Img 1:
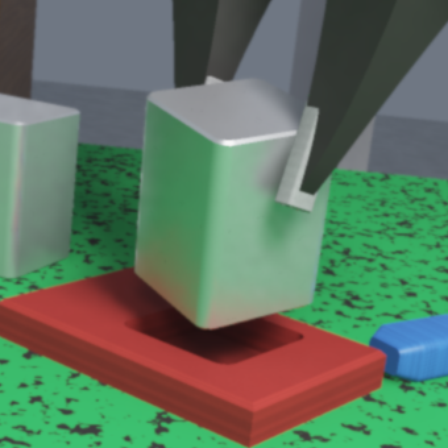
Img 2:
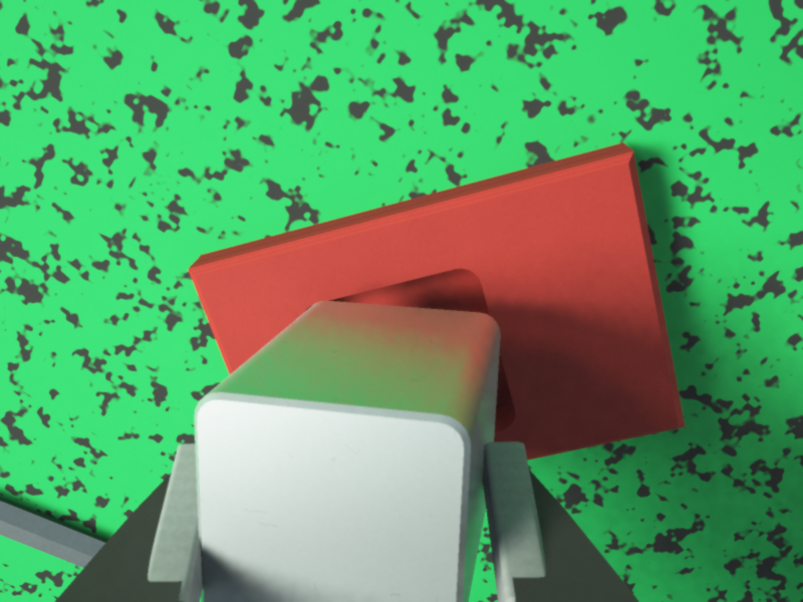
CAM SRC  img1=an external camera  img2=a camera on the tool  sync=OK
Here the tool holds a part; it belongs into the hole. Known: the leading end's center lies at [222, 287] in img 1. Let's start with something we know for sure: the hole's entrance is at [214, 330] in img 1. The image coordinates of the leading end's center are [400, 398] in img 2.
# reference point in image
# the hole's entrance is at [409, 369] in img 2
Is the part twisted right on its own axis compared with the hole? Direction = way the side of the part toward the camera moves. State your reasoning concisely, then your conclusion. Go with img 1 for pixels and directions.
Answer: Across its leading end, its midline runs from [166, 300] to [275, 274]
Matched to the hole, that would run from [179, 308] to [262, 267]
So it's rolled about 17° left
Answer: no

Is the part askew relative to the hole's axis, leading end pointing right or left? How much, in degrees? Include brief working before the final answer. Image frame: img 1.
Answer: Leading end at [222, 287]
30 mm back along its center line: [234, 179]
If it were straight, that would be at [236, 173]
The difference has a component of 1.0 px left
At about 4.06 px/mm, that's 1.0 / 4.06 = 0.2 mm
Its rear end leans asin(0.2 / 30) = 0° that way
Answer: 0 degrees

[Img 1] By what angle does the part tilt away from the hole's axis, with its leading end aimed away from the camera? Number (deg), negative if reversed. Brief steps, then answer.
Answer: If it were straight, the part would be seen about 72° from end-on
It's seen about 62° from end-on
Its rear end leans 72 - 62 = 10° closer to the camera, so its leading end points farther from the camera
Answer: 10

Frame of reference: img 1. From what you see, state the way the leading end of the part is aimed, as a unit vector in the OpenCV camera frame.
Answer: [-0.08, 0.88, 0.47]

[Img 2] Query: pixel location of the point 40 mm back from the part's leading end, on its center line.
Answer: [343, 502]

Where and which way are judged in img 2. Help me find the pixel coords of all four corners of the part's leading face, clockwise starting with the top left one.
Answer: [311, 302], [497, 316], [486, 492], [311, 471]

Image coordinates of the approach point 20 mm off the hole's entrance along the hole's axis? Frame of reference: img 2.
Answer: [404, 419]

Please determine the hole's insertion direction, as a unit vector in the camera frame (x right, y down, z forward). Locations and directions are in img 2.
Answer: [0.06, -0.36, 0.93]

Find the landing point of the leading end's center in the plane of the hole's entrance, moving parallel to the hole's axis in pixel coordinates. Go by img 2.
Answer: [403, 369]

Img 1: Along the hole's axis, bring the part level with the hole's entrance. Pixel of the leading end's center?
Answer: [217, 331]

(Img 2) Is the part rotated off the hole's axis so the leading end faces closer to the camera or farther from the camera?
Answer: farther

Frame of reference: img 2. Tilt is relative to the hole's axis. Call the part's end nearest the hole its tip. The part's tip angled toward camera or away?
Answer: away
